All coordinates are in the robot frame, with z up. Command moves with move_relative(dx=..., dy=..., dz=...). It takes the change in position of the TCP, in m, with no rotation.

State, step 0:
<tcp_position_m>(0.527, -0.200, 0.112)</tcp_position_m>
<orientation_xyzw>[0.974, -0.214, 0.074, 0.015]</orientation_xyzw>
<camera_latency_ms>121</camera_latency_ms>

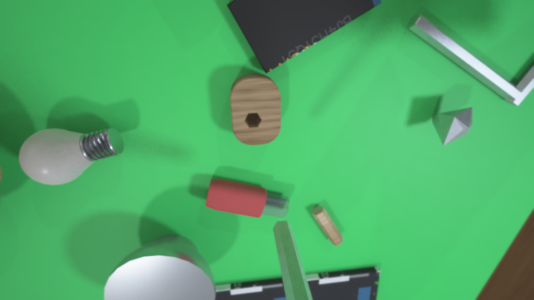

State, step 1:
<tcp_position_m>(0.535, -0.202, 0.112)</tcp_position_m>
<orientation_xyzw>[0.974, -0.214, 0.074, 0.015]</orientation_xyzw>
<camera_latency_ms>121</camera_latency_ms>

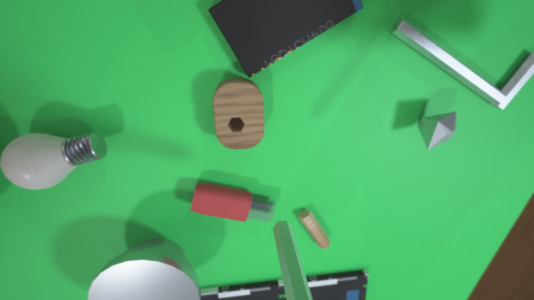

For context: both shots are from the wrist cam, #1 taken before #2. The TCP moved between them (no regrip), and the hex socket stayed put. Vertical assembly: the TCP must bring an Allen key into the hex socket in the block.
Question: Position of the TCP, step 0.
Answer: (0.527, -0.200, 0.112)
